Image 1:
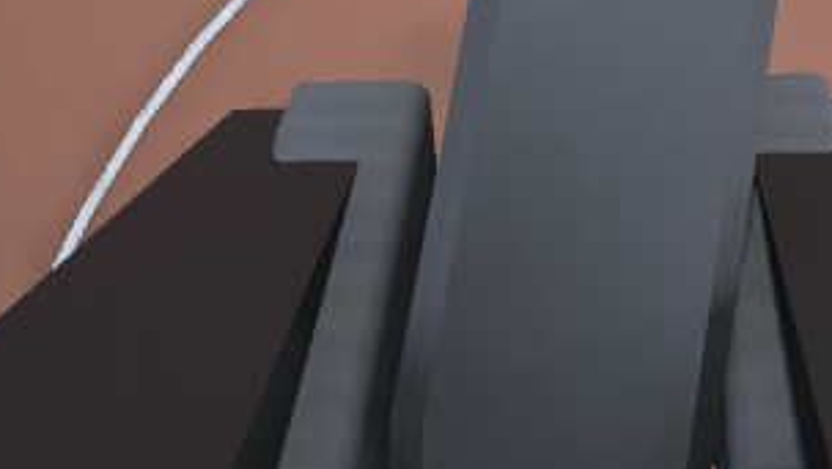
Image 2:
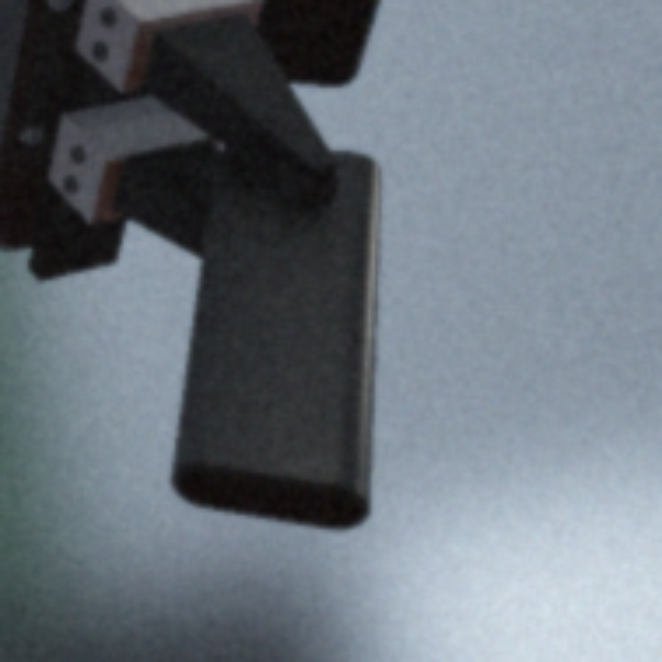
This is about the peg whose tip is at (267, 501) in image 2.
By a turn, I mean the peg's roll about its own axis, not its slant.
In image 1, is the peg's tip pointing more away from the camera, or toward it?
Away
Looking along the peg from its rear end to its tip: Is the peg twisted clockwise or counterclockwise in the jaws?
Clockwise
